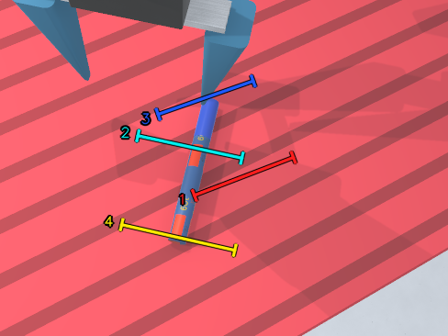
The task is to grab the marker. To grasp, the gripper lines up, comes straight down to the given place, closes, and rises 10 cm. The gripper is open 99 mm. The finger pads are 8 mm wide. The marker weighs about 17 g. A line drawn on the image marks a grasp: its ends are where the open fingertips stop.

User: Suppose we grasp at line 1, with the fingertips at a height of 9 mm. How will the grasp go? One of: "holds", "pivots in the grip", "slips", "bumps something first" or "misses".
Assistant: bumps something first
